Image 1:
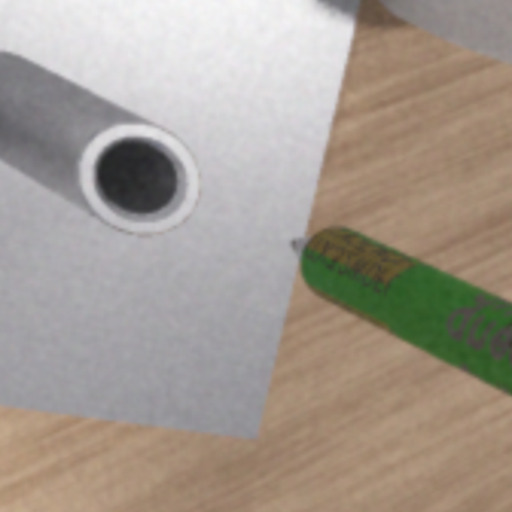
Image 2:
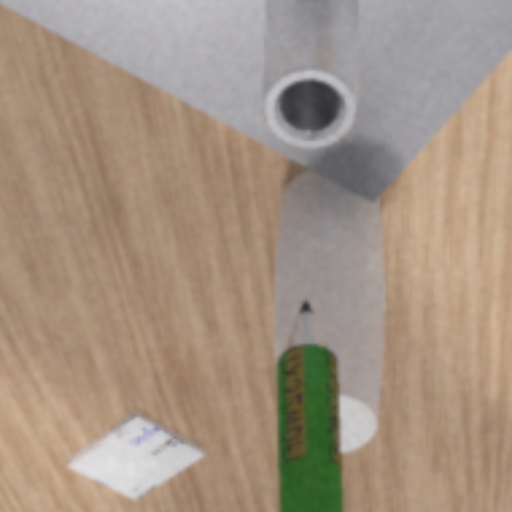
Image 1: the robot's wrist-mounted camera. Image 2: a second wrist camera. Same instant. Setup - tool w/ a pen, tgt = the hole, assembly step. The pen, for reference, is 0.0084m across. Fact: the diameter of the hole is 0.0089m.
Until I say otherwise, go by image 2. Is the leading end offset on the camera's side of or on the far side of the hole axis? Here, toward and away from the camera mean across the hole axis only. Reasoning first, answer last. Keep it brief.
Image 2: leading end at (305, 303), hole at (310, 110)
Image 1: leading end at (294, 243), hole at (141, 179)
Let g be the gap along the axis, d the offset away from image 2's camera, and s the offset to the right in image 2
s ≈ -0.2 mm
In image 2 it looks 23.6 mm out along the axis: 0.66 g + 0.75 d = 23.6
In image 1 it looks -2.2 mm across the axis (down is positive): -0.75 d - 0.66 s = -2.2
Solving: g = 32.2 mm, d = 3.1 mm
=> Far side
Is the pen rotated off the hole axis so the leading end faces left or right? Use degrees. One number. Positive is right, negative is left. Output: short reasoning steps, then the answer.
Leading end at (305, 303)
30 mm back along its center line: (310, 488)
If it were straight, that would be at (302, 488)
The difference has a component of 8.1 px right
At about 7.66 px/mm, that's 8.1 / 7.66 = 1.1 mm
Its rear end leans asin(1.1 / 30) = 2° that way, so its leading end points left
=> -2
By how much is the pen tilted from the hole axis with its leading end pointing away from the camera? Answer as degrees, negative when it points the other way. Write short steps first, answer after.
Leading end at (305, 303)
30 mm back along its center line: (310, 488)
If it were straight, that would be at (302, 488)
The difference has a component of 0.0 px away from the camera
At about 4.37 px/mm, that's 0.0 / 4.37 = 0.0 mm
Its rear end leans asin(0.0 / 30) = 0° that way
=> 0
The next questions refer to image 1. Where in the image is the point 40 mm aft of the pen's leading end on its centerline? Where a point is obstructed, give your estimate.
(487, 337)
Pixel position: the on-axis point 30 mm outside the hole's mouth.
(257, 244)
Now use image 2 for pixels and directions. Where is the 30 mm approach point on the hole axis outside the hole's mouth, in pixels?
(307, 274)
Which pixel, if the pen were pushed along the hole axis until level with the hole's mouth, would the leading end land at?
(308, 128)
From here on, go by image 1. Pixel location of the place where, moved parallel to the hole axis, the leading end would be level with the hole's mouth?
(167, 174)
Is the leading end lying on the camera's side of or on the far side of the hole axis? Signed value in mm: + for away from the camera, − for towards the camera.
2.1
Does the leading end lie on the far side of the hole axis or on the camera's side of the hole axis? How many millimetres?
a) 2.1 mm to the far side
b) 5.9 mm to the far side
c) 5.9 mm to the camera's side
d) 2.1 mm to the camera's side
a
